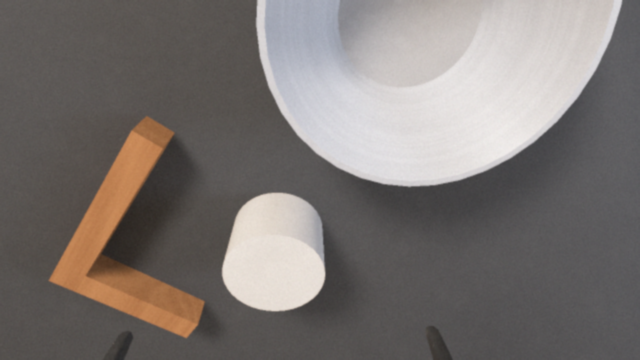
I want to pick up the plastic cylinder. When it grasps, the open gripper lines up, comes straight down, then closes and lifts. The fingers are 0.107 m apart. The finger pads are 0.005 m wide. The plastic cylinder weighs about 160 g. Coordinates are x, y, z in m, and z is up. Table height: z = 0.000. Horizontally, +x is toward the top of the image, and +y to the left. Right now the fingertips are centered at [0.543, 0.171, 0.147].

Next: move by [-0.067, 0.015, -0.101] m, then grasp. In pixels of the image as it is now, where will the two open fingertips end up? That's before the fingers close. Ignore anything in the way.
[192, 274] and [350, 272]

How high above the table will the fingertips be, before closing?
0.046 m

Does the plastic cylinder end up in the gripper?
Yes
